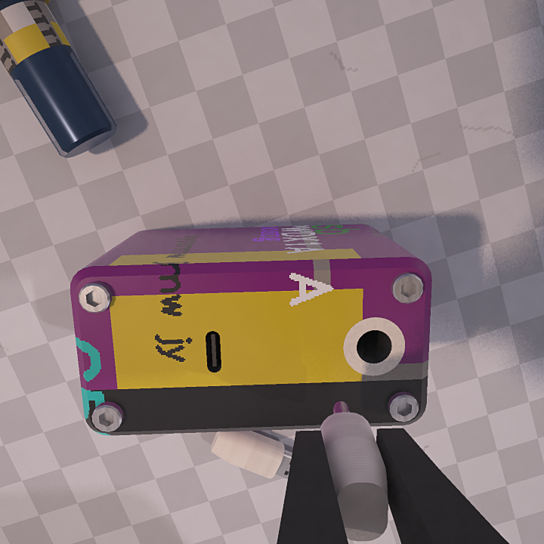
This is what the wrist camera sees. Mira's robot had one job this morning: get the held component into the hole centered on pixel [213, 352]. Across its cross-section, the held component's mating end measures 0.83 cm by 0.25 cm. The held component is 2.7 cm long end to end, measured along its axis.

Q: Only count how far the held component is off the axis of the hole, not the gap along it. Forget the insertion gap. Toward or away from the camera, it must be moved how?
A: Toward the camera

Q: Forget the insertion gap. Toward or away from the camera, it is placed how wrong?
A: Too far away from the camera

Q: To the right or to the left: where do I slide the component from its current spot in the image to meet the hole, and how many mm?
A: To the left, 22.8 mm

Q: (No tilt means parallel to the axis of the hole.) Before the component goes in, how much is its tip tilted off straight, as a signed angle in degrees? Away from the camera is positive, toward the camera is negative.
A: +5°

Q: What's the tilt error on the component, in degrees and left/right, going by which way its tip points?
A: 2° right
